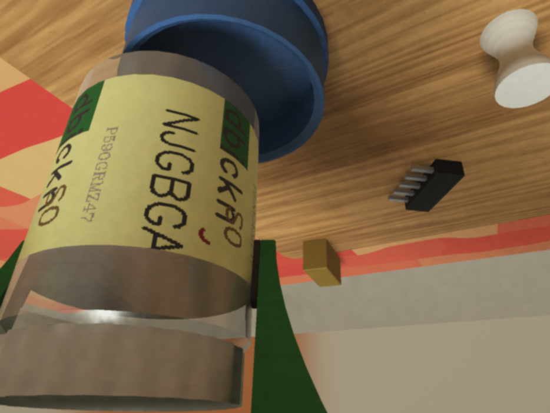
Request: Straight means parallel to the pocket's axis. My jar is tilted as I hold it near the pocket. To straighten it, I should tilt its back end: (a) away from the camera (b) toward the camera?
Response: a
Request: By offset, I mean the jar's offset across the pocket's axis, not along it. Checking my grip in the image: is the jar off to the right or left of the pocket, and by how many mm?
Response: Left, 16 mm
